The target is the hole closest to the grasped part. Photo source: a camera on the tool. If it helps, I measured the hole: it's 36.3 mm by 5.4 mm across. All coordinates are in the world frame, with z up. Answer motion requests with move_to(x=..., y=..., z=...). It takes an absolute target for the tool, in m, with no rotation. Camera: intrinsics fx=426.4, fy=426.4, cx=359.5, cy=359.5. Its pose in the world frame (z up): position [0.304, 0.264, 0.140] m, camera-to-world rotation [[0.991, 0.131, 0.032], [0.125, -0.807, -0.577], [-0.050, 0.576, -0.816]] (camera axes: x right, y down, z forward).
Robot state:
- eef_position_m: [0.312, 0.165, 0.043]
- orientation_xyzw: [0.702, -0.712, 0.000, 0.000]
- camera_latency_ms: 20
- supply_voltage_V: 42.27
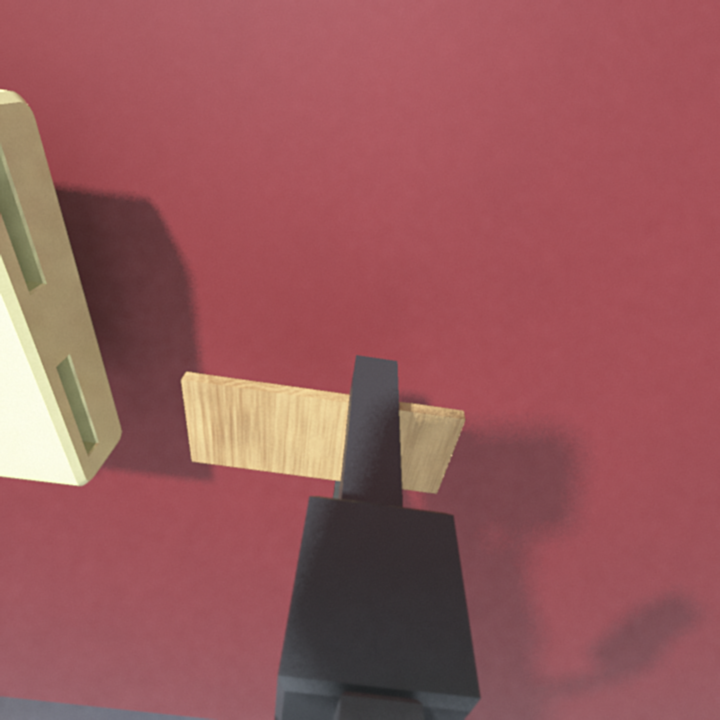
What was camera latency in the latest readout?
20 ms
